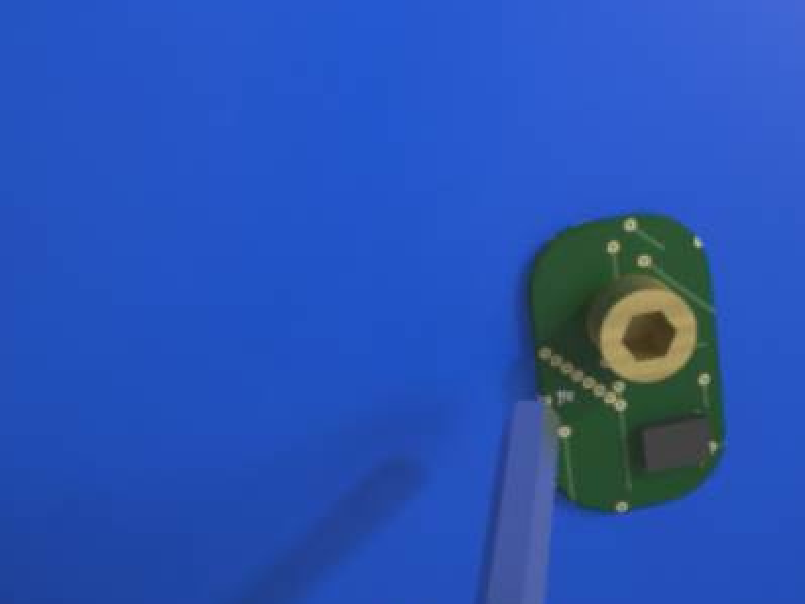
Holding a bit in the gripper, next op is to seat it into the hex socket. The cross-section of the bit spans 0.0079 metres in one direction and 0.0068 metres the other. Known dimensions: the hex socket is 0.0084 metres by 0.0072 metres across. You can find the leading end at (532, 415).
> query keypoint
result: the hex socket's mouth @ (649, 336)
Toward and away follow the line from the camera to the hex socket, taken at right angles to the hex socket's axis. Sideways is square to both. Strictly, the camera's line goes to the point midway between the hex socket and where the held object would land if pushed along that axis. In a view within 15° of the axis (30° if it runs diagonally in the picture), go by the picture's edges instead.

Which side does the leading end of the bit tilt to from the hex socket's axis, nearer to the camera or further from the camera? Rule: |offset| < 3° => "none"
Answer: Nearer

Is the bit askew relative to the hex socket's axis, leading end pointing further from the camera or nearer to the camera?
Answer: Nearer

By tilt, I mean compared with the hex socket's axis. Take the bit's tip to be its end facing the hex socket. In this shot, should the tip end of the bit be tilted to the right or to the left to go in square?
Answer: It should be tilted to the left.

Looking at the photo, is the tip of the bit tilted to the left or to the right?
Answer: To the right.

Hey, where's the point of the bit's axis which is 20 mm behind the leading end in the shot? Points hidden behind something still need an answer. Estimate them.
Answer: (519, 518)

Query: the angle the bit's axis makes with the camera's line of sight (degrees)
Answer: 42.3

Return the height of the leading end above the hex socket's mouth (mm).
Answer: 3.6

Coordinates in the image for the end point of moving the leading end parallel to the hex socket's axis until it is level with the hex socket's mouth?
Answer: (528, 407)

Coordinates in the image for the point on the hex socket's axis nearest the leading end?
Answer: (655, 343)
